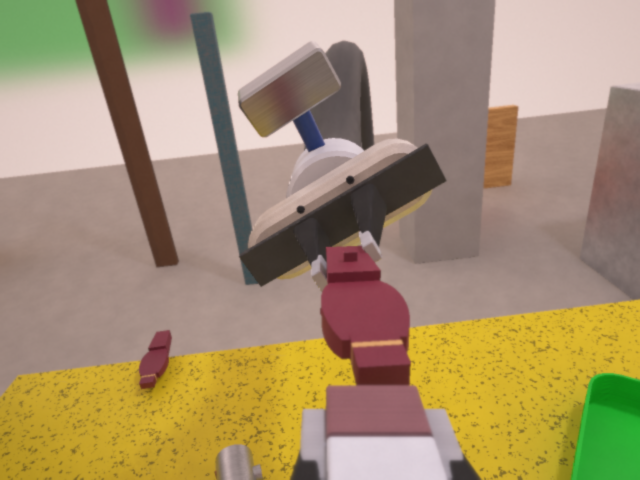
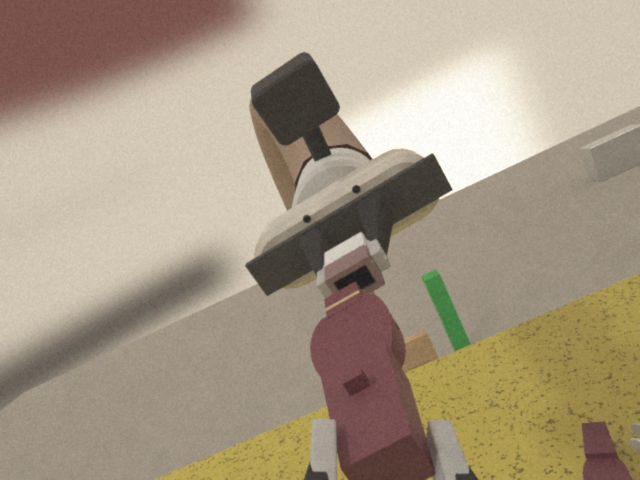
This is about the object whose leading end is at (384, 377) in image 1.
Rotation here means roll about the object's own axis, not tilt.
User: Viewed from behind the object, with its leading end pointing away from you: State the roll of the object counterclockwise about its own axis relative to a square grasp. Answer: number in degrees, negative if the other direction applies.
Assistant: 30
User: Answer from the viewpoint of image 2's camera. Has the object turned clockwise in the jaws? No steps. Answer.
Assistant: No
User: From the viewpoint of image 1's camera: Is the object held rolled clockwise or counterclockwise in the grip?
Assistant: Clockwise
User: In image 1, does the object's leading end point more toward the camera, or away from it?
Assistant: Toward
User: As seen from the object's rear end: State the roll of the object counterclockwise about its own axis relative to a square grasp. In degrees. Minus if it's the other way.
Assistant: 30
